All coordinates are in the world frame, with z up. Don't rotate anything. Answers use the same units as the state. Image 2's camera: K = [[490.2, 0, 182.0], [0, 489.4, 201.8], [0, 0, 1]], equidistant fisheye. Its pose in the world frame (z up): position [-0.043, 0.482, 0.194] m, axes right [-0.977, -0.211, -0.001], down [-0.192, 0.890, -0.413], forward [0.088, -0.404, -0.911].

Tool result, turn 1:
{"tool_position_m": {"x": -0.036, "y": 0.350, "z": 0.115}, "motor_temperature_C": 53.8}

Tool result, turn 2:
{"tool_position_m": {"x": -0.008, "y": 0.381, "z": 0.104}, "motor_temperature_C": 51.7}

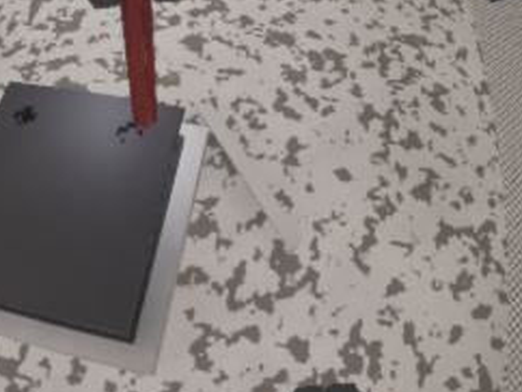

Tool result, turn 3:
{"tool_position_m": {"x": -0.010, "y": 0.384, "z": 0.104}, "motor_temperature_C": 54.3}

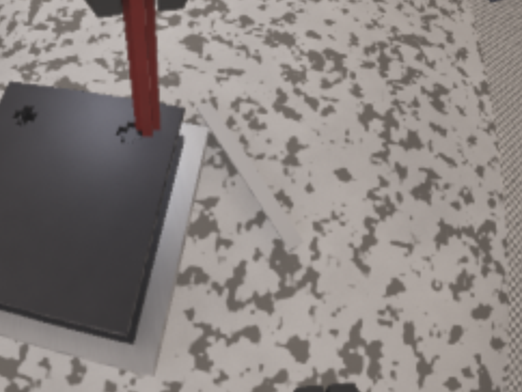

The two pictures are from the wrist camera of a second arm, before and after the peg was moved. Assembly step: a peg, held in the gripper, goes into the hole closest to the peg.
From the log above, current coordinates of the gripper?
{"x": -0.010, "y": 0.384, "z": 0.104}
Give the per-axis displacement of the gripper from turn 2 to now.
{"x": -0.002, "y": 0.003, "z": 0.000}
